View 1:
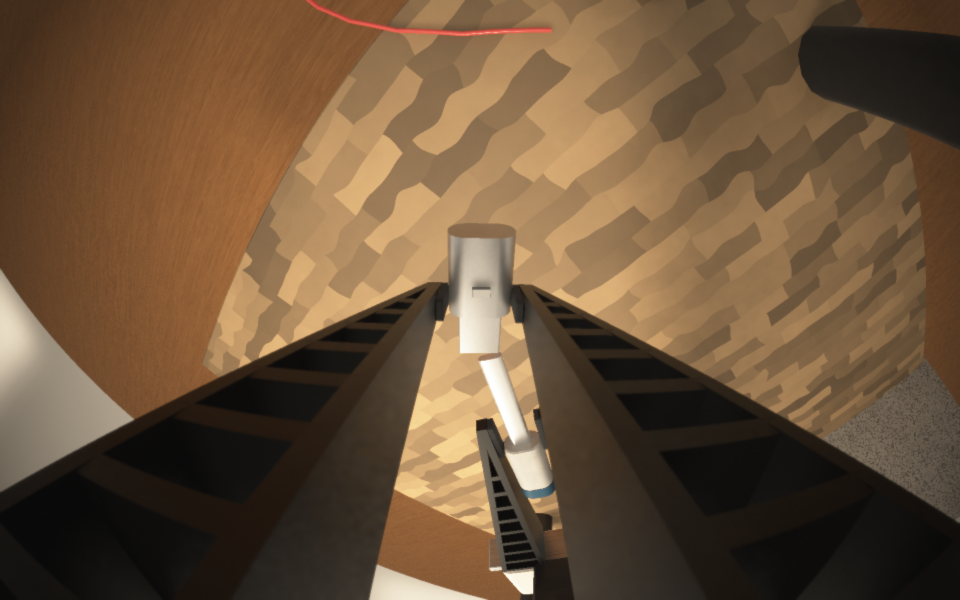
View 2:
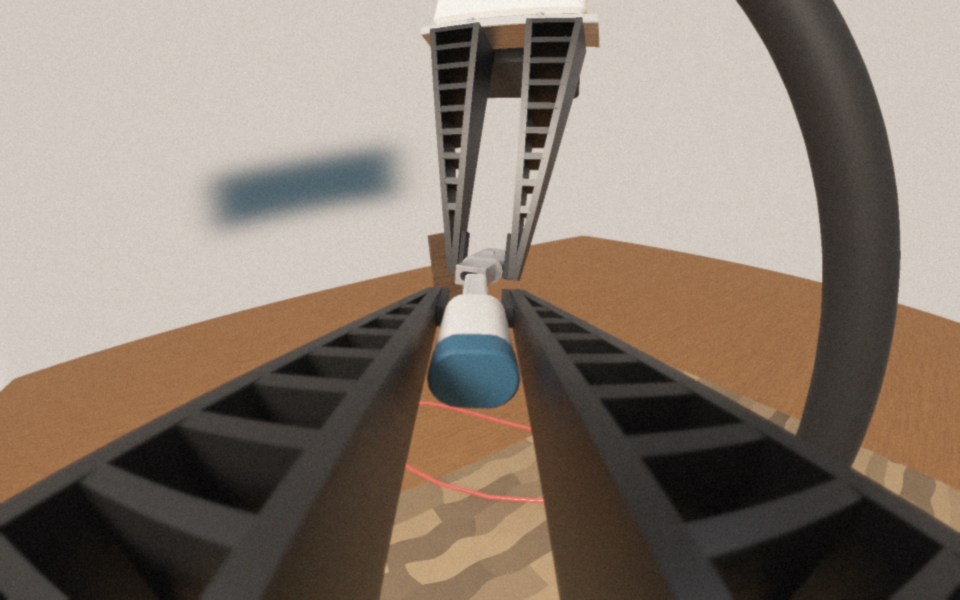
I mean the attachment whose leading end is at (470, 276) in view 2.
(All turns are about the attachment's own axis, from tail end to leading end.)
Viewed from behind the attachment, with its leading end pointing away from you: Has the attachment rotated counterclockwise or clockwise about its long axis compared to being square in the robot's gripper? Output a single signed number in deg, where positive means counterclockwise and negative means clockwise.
+3

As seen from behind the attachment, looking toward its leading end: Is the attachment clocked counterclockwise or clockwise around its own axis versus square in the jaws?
counterclockwise
